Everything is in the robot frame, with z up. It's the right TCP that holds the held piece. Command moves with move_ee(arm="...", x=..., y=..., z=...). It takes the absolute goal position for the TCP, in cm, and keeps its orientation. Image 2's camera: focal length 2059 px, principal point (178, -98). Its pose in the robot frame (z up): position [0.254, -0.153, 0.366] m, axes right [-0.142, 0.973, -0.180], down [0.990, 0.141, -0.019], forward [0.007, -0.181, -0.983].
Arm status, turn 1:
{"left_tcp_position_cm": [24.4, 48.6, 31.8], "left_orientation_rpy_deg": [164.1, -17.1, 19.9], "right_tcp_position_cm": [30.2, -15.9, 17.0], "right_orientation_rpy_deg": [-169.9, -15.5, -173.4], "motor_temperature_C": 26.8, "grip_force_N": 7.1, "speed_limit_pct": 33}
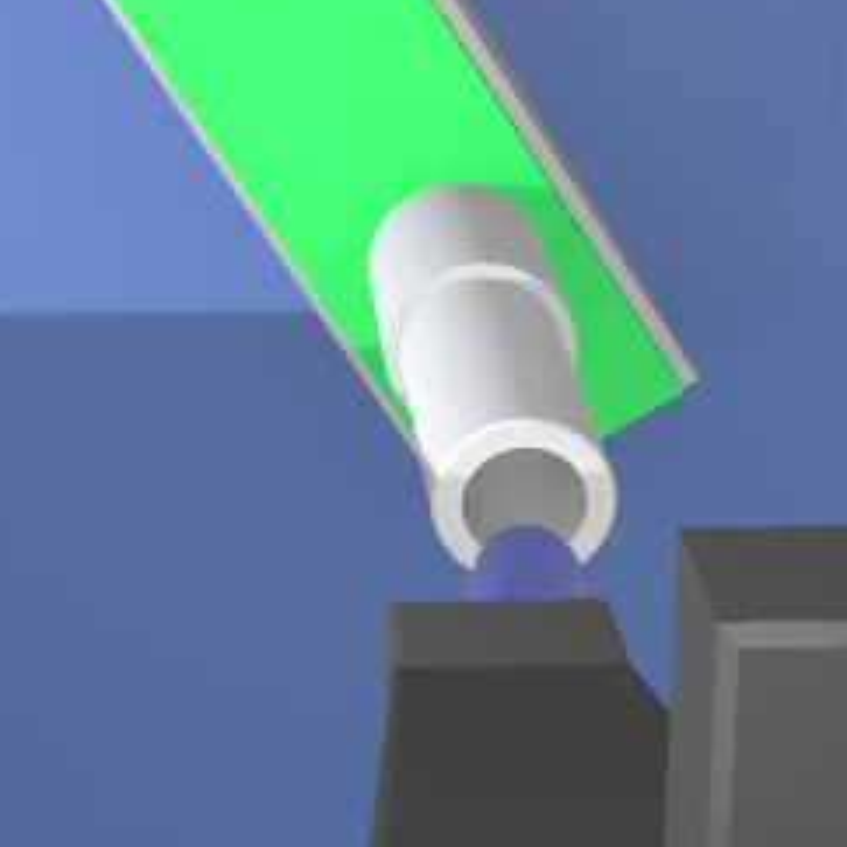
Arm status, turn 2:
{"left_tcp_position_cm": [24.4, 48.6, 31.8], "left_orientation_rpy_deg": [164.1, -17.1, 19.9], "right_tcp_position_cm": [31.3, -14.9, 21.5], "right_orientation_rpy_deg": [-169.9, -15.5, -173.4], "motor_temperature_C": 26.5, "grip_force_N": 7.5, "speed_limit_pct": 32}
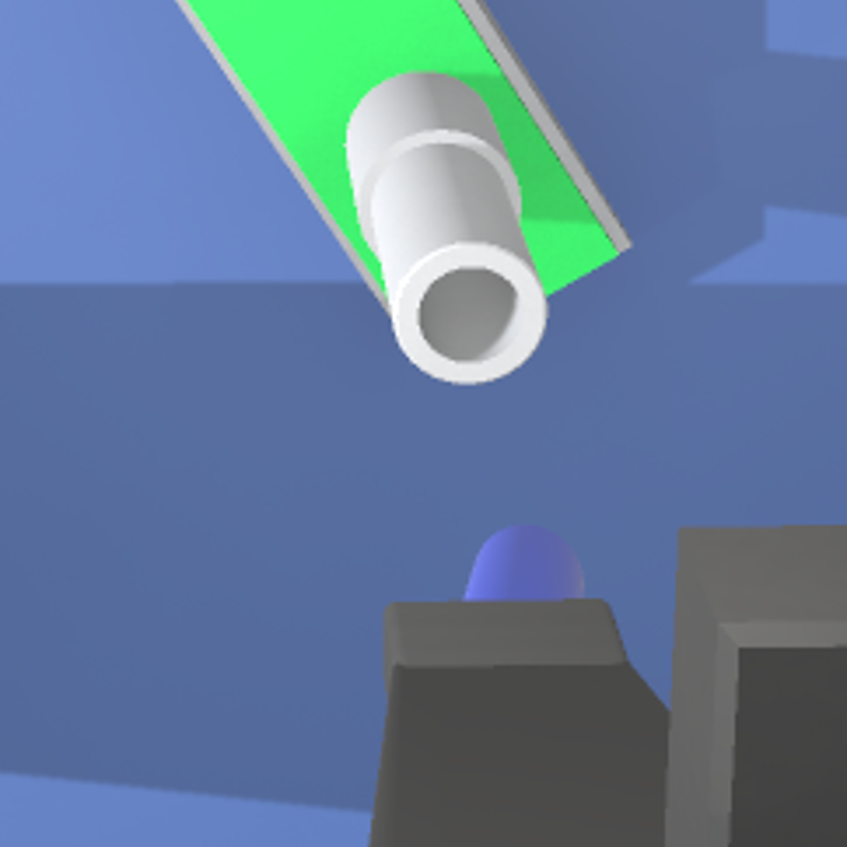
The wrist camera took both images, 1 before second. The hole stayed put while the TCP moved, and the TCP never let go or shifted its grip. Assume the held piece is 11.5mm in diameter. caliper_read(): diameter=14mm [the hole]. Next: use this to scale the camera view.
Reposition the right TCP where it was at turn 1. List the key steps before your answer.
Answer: Now at [31.3, -14.9, 21.5]
Move by [-1.1, -1.0, -4.5]
x: 31.3 - 1.1 = 30.2
y: -14.9 - 1.0 = -15.9
z: 21.5 - 4.5 = 17.0
Final answer: move_ee(arm="right", x=30.2, y=-15.9, z=17.0)
